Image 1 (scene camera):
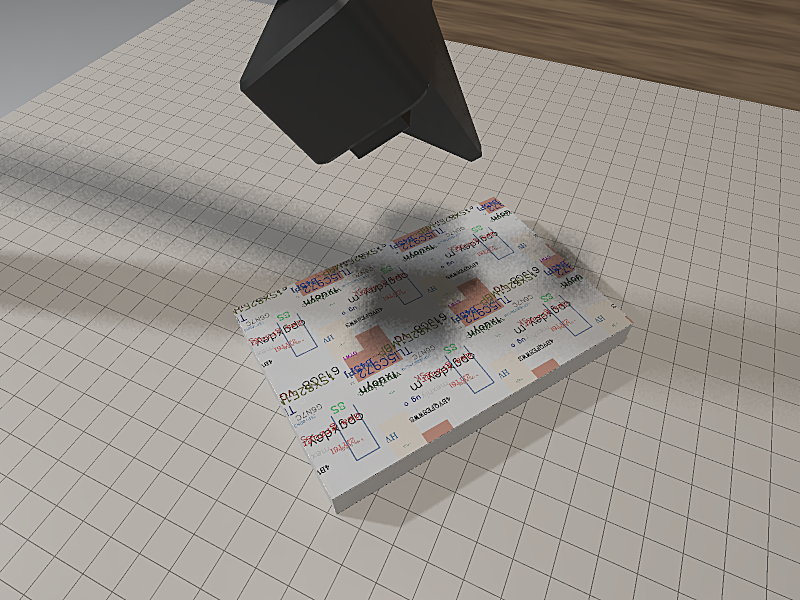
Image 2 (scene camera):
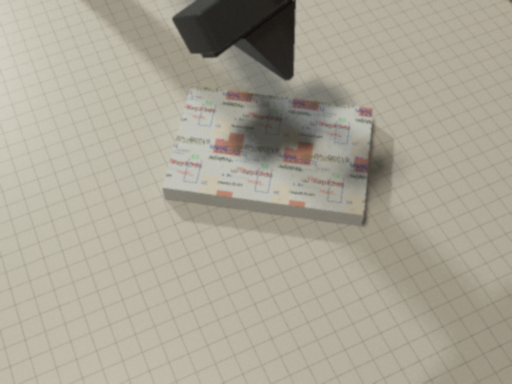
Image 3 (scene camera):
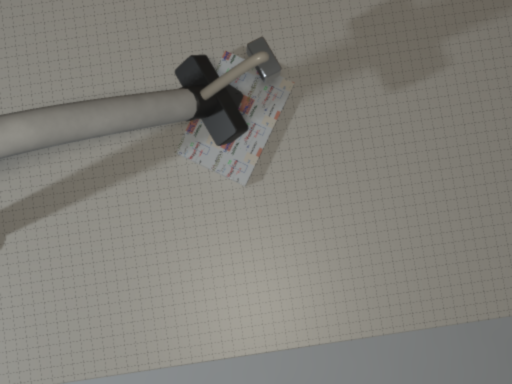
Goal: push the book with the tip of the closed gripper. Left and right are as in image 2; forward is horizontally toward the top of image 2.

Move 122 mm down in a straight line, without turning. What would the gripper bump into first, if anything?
The book
